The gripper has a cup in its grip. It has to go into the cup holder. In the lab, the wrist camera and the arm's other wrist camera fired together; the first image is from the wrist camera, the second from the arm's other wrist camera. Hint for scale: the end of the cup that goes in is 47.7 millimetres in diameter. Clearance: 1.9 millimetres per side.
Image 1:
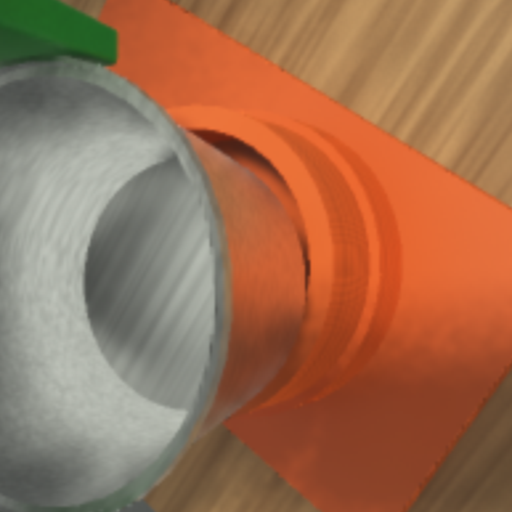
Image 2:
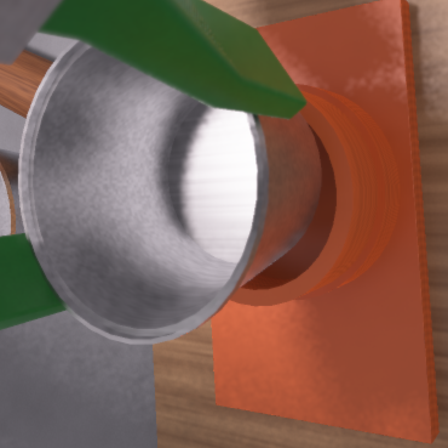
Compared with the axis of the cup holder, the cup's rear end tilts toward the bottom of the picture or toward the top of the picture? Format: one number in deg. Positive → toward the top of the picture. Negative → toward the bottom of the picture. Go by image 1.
0
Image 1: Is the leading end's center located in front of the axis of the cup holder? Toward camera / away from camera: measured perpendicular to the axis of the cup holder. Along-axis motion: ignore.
Yes
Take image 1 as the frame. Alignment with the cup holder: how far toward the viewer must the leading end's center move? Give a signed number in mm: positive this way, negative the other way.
-4
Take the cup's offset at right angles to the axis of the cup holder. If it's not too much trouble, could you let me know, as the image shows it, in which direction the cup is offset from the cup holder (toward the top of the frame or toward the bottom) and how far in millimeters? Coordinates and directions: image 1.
Toward the bottom of the frame, 4 mm
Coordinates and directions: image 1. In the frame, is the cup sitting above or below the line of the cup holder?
Below
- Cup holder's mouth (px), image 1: (185, 263)
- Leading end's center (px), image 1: (185, 283)
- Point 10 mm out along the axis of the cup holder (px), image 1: (155, 264)
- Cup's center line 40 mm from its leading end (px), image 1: (32, 290)
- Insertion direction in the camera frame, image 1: [0.52, 0.01, 0.85]
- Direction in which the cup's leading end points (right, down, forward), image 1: [0.52, 0.01, 0.85]
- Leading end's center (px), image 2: (238, 175)
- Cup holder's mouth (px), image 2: (248, 193)
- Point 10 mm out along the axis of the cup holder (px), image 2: (227, 195)
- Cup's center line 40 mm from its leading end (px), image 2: (131, 178)
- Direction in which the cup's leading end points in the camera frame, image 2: [0.52, 0.01, 0.85]
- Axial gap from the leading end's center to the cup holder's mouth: 6 mm
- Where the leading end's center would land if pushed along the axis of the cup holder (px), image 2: (250, 174)
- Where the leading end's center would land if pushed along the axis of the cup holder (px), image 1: (202, 283)
